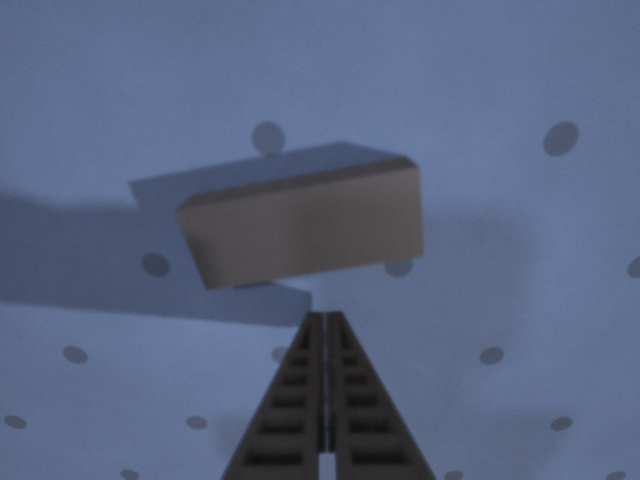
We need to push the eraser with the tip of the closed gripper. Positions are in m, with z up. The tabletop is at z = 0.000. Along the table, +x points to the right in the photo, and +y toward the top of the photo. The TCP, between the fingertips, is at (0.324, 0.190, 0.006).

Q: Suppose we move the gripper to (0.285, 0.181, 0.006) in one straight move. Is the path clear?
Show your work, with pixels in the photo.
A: Path of the gripper's tip: (325, 329) to (187, 355)
Height above the table: 0.006 m to 0.006 m
Nothing is in the way.
Answer: Yes.
